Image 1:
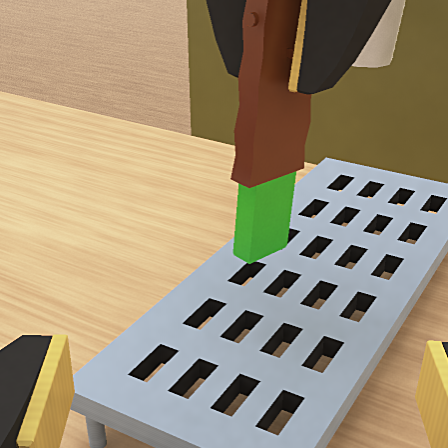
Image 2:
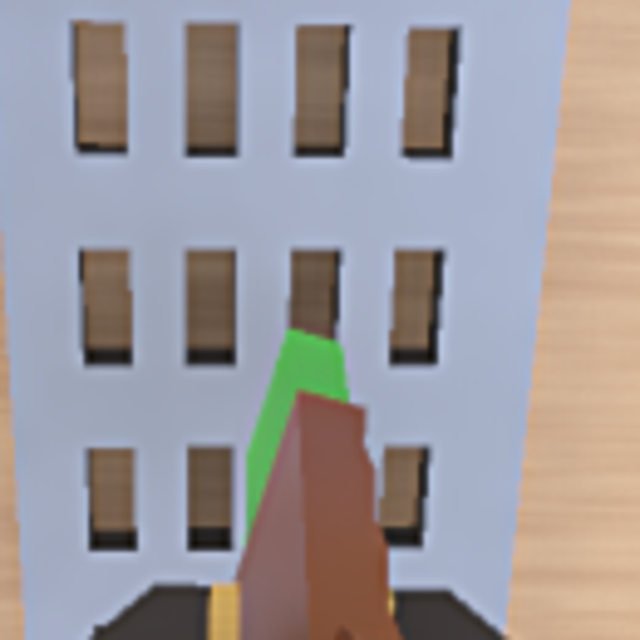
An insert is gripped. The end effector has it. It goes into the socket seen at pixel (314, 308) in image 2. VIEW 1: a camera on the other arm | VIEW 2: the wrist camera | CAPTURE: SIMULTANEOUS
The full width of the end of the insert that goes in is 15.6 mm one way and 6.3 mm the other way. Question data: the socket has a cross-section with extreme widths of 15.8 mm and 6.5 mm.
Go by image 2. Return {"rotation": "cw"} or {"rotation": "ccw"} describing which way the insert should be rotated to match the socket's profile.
{"rotation": "ccw"}
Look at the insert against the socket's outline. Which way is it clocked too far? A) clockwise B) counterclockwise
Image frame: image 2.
A
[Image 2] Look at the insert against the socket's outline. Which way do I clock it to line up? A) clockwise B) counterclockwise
B
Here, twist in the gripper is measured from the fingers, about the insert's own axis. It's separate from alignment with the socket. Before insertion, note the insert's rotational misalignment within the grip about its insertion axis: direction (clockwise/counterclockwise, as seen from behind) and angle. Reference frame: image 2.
Clockwise, 15°
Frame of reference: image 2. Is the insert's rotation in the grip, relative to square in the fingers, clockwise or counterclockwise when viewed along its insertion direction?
Clockwise
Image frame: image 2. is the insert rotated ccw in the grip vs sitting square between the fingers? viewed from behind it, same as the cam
no
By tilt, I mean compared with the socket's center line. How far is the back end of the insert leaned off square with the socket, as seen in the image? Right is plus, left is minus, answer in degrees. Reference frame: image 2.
-4°
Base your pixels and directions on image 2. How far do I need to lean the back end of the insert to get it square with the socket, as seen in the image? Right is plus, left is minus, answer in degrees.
4°
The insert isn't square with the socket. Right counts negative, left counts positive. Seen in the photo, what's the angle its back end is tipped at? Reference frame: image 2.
4°
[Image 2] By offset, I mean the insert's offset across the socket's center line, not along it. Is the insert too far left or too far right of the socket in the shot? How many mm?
Left, 5 mm
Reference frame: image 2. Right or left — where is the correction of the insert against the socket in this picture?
Right
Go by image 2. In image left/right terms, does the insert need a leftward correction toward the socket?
No
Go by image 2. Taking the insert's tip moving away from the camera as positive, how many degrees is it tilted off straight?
-2°
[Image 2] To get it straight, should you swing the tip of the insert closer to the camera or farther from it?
farther
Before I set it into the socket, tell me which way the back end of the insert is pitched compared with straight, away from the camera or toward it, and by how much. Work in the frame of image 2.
Away from the camera by 2°
